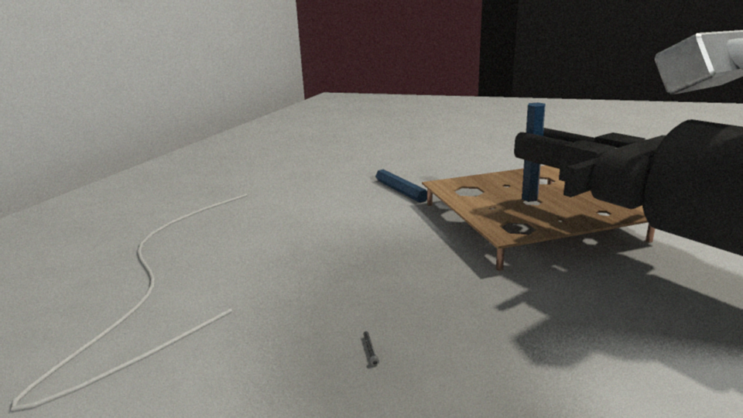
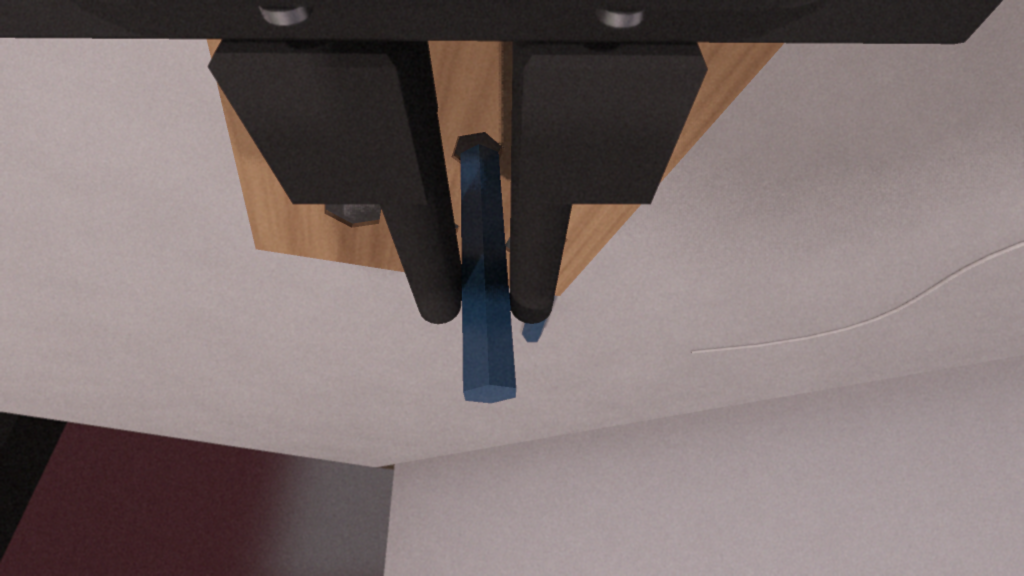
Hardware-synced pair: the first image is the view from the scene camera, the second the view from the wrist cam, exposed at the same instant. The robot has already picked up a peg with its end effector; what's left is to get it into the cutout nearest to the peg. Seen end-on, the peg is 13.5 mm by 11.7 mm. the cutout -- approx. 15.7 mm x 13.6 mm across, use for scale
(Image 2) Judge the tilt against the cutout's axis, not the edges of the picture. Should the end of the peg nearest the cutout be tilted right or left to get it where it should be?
right
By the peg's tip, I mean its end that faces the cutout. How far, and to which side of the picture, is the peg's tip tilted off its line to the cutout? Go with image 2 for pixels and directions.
2° to the left
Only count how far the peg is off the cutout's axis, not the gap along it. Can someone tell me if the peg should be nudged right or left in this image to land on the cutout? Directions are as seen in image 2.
It should be nudged left.
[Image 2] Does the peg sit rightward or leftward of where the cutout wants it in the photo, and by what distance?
Rightward, 0.7 mm
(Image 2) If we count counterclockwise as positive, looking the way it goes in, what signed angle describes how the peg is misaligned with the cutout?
19°
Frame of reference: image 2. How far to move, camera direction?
1.7 mm toward the camera.
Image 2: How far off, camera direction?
1.7 mm too far from the camera.
